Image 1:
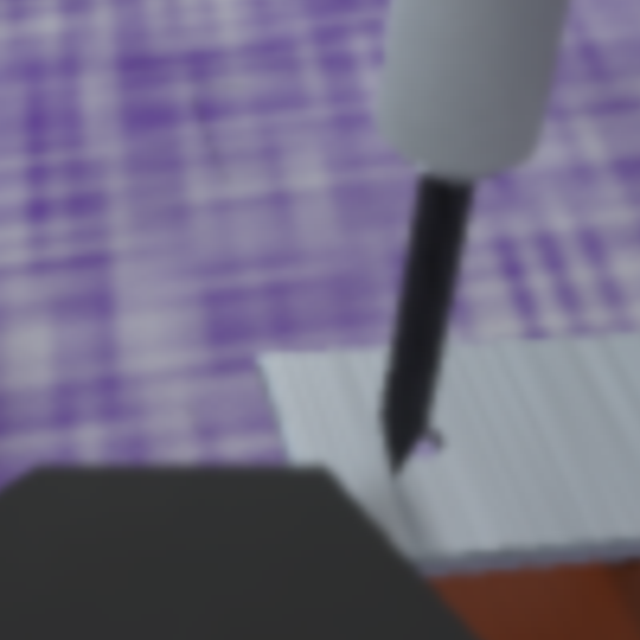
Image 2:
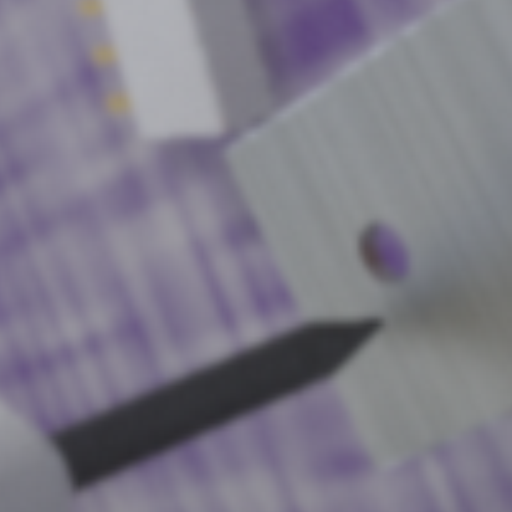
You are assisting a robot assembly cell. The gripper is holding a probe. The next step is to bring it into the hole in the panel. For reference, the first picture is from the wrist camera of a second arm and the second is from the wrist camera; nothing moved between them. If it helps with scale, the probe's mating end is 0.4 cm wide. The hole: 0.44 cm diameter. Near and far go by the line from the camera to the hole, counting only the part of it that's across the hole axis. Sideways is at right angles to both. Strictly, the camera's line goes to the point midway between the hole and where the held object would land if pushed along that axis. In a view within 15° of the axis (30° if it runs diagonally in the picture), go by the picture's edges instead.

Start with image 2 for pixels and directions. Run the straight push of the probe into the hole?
Not yet. Tilt the probe's rear end 2 degrees toward the top of the picture, pivoting on its tip. Move the probe 4.2 mm toward the top of the picture and 2.6 mm to the near side. Then guide it straight in.
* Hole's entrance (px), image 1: (416, 439)
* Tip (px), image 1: (394, 474)
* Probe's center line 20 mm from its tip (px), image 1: (430, 273)
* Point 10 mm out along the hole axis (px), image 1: (436, 341)
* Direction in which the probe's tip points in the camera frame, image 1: [-0.10, 0.78, 0.62]
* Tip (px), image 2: (381, 322)
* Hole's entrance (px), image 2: (383, 253)
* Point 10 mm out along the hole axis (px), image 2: (277, 291)
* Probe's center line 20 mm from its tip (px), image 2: (163, 418)
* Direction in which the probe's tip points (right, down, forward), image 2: [0.82, -0.23, 0.52]
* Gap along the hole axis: 0.2 mm
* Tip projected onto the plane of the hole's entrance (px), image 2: (382, 321)
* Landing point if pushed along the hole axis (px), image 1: (394, 475)
